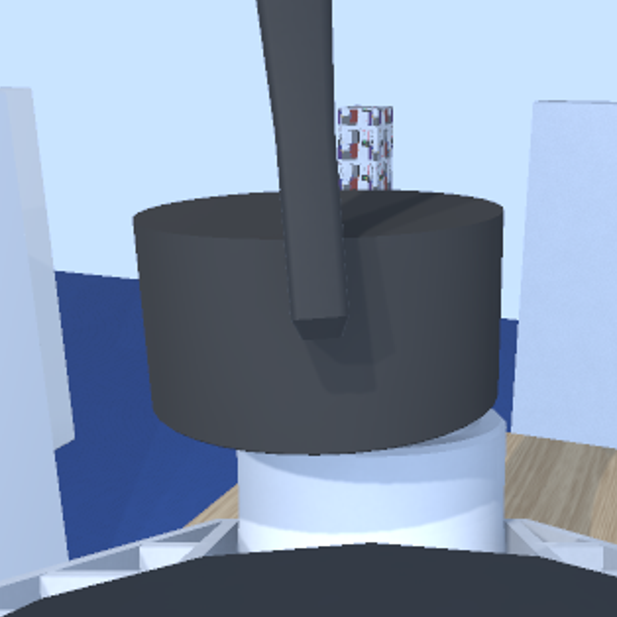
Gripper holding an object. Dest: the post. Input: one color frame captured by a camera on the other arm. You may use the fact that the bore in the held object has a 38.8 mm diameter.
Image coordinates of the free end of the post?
(371, 415)
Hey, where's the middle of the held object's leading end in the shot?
(326, 390)
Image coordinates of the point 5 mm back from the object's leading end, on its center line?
(324, 352)
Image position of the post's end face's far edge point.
(368, 390)
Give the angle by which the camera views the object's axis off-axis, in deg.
71.5
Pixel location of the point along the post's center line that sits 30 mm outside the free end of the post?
(371, 196)
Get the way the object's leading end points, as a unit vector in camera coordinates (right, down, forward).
[0.02, 0.94, 0.34]
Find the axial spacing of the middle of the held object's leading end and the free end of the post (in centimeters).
0.62
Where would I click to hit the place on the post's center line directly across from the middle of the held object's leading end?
(371, 372)
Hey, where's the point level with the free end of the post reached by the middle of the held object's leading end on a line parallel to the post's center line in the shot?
(326, 438)
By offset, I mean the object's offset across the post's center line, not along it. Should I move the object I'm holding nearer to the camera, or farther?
I should move it farther.
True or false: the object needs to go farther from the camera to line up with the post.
True
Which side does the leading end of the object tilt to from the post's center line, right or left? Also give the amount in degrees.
1.2° right
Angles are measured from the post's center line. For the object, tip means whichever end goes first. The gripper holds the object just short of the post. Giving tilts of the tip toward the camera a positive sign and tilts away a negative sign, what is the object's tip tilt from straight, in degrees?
-7.1°
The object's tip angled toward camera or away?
away
